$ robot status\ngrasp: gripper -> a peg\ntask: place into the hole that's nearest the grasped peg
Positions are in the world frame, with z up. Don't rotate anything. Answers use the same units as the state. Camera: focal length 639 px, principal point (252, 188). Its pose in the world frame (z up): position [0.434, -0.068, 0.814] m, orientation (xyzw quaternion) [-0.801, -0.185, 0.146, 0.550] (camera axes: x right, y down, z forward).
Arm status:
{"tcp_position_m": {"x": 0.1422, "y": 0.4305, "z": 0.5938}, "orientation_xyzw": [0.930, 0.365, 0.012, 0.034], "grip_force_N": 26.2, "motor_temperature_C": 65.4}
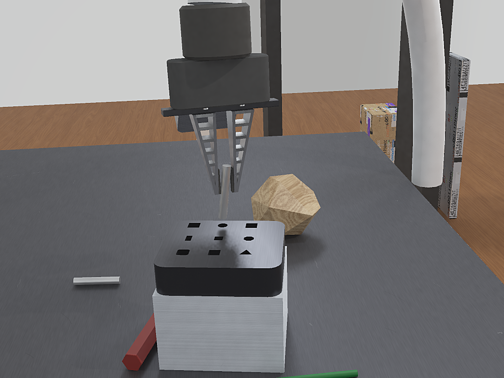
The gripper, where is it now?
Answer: {"x": 0.1422, "y": 0.4305, "z": 0.5938}
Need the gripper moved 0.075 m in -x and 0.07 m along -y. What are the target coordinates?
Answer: {"x": 0.0672, "y": 0.3605, "z": 0.5938}
